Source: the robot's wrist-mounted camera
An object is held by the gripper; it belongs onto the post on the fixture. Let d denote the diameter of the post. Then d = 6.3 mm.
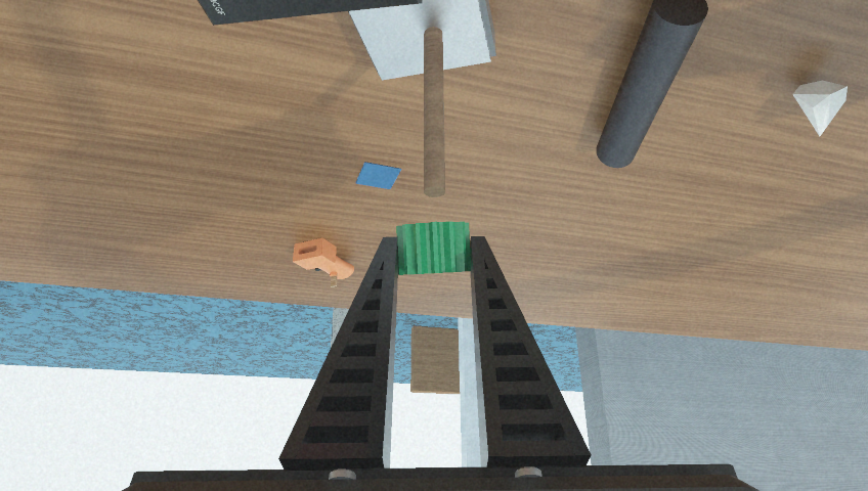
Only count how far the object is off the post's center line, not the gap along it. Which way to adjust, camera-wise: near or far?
Near.
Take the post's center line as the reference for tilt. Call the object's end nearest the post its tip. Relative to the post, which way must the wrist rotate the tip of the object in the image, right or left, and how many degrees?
Right, 2.6 degrees
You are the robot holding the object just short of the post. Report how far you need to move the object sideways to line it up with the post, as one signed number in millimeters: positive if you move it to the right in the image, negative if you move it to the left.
+0.7 mm
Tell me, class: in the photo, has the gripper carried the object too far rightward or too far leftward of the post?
It has carried it too far leftward.
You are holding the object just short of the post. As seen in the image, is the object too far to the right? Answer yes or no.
No
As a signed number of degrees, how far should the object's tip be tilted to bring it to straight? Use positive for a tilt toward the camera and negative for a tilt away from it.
-22.1°
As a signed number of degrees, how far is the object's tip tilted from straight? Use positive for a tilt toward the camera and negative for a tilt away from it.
+22.1°
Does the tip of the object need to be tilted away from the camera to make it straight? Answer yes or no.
yes
